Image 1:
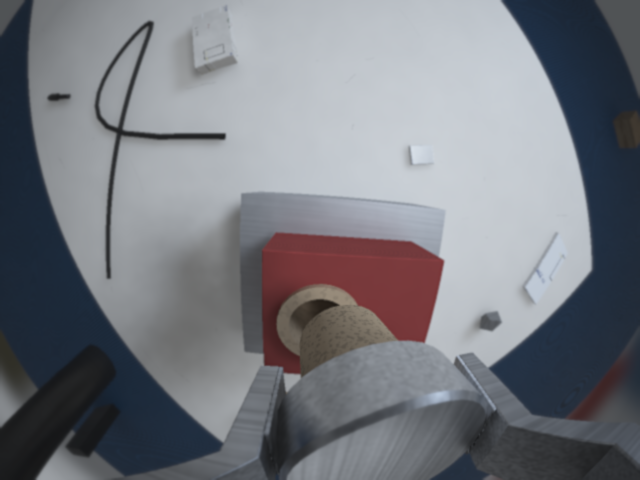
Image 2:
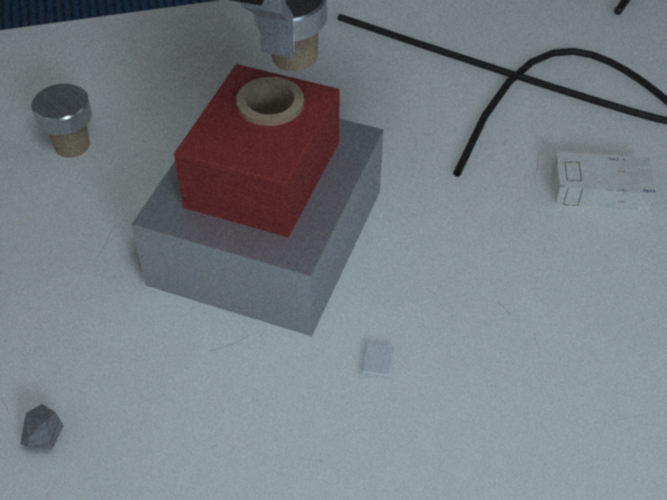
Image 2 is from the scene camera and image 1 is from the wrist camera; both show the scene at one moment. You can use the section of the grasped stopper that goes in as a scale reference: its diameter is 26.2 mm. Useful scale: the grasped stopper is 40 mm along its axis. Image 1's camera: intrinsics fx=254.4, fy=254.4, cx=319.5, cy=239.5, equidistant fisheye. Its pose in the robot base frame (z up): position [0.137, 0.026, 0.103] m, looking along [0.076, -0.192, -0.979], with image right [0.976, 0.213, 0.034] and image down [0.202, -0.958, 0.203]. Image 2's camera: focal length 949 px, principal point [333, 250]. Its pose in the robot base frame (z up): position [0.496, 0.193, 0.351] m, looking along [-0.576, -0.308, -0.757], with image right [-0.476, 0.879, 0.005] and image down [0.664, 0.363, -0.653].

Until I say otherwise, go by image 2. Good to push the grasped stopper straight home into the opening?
No. Swing the grasped stopper's tail end 3° to the right and 6° further from the camera, pivoting on its tip. Move the grasped stopper 14.4 mm to the left and 10.7 mm further from the camera. Then guide it straight in.
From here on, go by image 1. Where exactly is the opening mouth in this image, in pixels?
[319, 326]
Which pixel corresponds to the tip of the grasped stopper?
[342, 342]
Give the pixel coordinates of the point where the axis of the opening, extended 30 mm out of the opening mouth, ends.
[322, 371]
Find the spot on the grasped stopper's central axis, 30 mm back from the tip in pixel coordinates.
[377, 427]
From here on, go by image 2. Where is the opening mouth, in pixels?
[270, 98]
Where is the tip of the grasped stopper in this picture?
[294, 55]
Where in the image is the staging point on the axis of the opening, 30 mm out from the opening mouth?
[267, 54]
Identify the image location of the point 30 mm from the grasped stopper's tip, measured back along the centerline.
[290, 10]
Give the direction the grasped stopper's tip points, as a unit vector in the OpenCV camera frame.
[0.04, 0.57, 0.82]
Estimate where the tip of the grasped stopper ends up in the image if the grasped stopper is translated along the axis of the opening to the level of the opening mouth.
[296, 110]
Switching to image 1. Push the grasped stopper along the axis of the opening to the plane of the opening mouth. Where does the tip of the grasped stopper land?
[332, 290]
